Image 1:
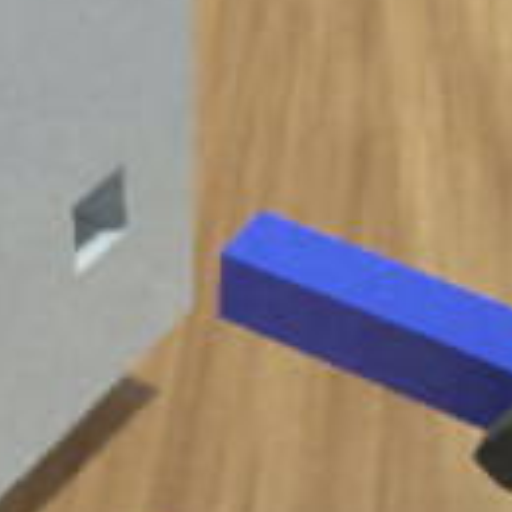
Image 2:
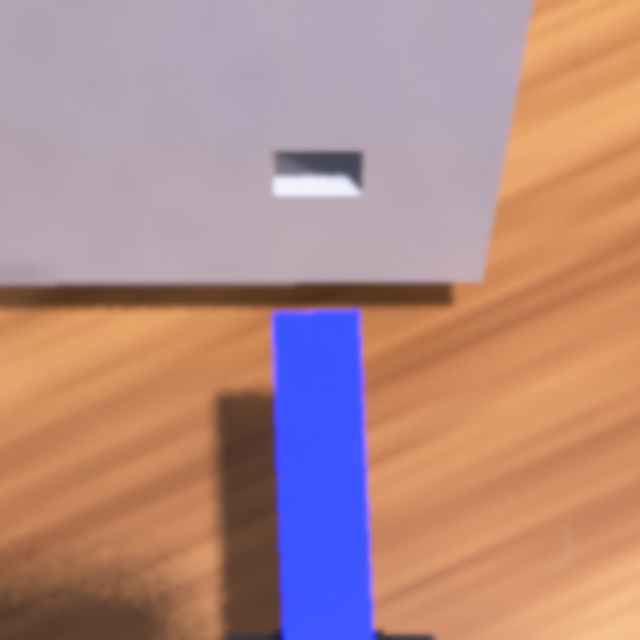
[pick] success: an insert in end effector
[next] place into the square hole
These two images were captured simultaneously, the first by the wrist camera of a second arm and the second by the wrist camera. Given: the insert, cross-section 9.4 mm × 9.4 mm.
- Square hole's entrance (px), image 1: [100, 219]
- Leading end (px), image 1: [239, 263]
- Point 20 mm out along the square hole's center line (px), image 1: [239, 277]
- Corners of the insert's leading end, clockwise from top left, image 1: [261, 210], [256, 273], [217, 316], [221, 252]
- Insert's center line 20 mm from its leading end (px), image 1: [395, 326]
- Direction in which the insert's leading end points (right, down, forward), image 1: [-0.77, -0.36, 0.53]
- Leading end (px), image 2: [316, 328]
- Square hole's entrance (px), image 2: [317, 173]
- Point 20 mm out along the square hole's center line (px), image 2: [317, 335]
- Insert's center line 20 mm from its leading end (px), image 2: [323, 499]
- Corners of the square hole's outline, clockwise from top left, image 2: [270, 151], [363, 150], [362, 195], [274, 195]
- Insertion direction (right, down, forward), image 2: [0.00, -0.98, 0.20]
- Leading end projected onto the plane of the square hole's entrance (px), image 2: [316, 164]
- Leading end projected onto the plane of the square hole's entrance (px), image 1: [99, 205]
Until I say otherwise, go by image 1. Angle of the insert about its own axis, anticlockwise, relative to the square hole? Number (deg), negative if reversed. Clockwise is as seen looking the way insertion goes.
-1
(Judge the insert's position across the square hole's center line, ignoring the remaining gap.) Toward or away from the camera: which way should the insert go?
Away from the camera
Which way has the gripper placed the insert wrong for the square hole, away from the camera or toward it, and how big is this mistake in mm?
Toward the camera, 1.5 mm.
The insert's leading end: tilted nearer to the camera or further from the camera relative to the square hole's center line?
Nearer
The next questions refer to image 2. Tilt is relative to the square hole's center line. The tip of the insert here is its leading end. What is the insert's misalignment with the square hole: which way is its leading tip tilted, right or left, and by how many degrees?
Left, 2 degrees
